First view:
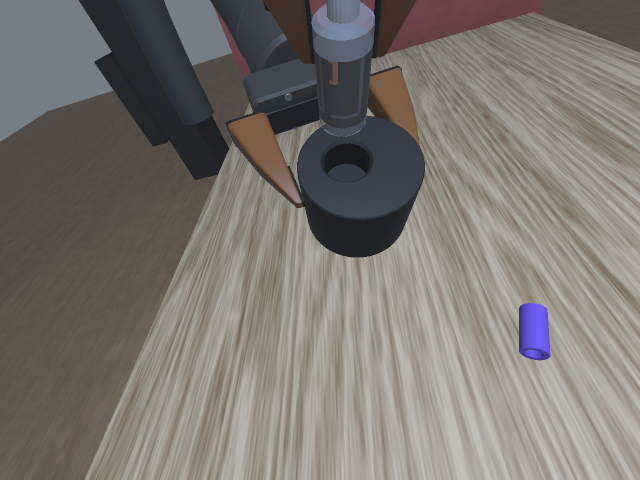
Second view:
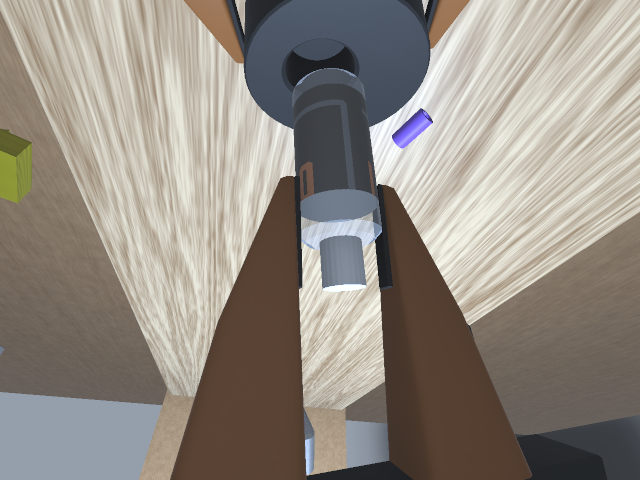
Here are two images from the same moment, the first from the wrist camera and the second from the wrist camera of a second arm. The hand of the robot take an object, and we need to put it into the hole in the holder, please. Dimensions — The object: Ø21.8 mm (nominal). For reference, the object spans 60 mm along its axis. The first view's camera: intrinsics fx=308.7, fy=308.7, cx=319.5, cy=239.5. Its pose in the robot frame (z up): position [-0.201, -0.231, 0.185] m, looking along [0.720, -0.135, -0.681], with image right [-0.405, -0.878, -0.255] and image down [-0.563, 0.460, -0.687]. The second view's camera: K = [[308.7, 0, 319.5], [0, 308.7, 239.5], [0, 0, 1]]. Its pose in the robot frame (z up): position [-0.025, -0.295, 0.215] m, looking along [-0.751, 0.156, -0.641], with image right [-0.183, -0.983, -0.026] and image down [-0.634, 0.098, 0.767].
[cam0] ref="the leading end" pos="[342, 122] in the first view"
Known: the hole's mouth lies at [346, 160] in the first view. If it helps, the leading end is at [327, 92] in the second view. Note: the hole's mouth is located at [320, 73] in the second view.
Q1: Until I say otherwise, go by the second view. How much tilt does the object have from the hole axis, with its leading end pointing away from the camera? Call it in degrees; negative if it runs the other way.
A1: +1
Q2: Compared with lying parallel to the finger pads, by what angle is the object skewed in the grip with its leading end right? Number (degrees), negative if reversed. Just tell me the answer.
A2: -1
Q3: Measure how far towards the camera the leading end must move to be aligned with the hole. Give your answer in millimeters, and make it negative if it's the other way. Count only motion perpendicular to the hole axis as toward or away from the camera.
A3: -9.5
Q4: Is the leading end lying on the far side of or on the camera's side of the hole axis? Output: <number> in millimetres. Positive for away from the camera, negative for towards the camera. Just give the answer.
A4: -9.5
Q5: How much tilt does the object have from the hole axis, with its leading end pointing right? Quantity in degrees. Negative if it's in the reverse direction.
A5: -1
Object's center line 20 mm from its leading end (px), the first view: [343, 85]
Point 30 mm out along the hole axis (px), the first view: [347, 115]
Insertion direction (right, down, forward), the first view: [0.07, 0.40, 0.91]
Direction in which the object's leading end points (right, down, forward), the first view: [0.07, 0.42, 0.91]
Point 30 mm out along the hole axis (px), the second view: [325, 148]
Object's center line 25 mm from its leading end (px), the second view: [333, 164]
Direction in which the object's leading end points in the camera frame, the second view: [-0.06, -0.95, 0.30]
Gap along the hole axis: 16.8 mm
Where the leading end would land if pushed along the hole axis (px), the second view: [324, 49]
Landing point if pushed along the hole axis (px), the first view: [342, 145]
